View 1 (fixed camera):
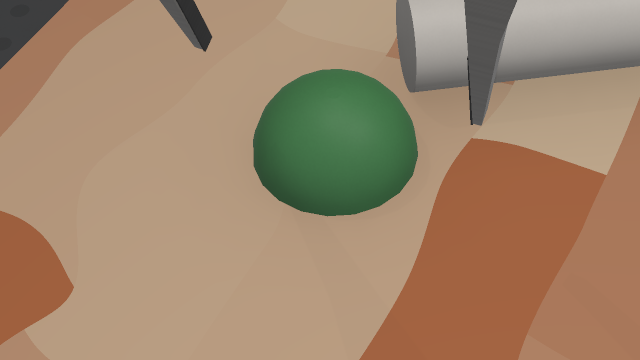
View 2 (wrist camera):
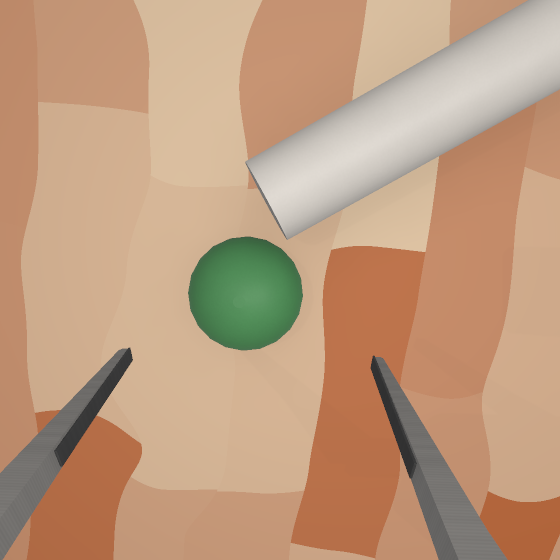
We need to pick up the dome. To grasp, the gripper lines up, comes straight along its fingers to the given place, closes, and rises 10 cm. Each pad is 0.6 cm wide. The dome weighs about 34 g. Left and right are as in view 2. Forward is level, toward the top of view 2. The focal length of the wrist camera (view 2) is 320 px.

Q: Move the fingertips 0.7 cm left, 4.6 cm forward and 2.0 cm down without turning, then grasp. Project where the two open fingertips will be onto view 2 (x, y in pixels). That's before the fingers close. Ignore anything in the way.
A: (133, 231) and (344, 237)

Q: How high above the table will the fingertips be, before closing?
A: 3.4 cm

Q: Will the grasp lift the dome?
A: No.
